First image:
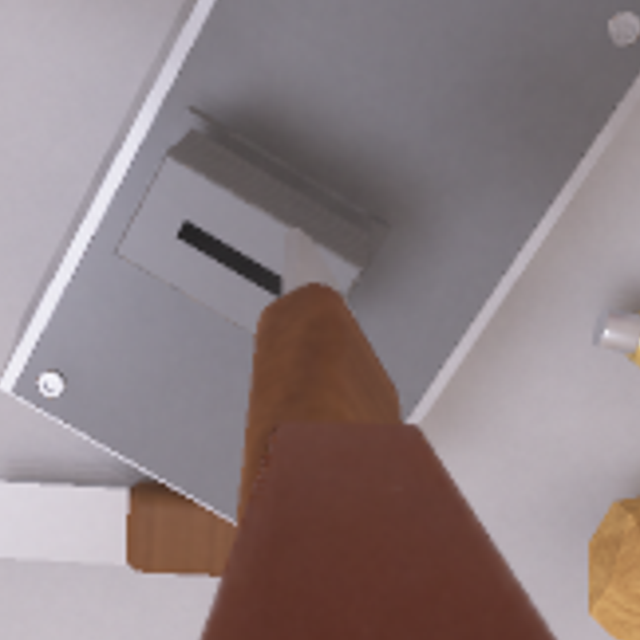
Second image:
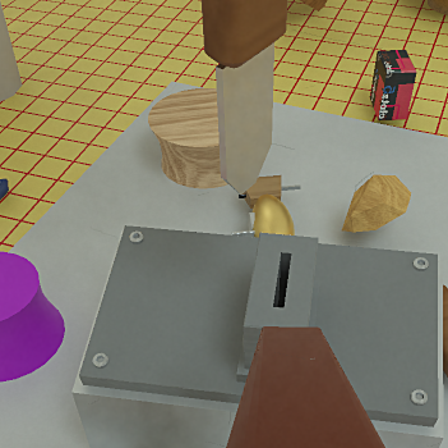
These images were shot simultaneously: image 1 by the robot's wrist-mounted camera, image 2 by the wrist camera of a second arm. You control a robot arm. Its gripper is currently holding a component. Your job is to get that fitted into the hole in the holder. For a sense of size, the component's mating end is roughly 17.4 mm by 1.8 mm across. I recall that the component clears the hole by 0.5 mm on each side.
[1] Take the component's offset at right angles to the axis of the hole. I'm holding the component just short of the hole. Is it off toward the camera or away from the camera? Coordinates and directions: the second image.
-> It's off away from the camera.
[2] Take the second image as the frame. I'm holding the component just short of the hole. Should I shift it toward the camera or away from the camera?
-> I should shift it toward the camera.
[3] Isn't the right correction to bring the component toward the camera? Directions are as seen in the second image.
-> Yes
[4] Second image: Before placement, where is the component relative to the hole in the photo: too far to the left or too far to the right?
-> It's too far to the left.
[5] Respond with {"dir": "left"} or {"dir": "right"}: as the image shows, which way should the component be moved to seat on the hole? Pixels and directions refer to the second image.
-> {"dir": "right"}
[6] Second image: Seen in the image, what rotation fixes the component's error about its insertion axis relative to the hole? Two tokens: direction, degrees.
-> anticlockwise 30
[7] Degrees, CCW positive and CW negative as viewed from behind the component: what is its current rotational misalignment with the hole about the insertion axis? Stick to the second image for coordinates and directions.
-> -30°
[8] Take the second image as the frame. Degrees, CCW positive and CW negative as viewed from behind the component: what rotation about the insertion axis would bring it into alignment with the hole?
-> 30°
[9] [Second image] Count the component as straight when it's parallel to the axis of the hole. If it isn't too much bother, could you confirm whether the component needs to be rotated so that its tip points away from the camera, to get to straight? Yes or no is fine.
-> Yes
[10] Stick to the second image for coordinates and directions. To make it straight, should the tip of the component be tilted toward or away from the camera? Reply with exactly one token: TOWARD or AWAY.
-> AWAY
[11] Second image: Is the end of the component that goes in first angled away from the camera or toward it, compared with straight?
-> toward
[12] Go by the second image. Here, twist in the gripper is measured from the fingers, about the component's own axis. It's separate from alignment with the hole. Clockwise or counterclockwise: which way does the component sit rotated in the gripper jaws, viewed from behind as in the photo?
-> Counterclockwise
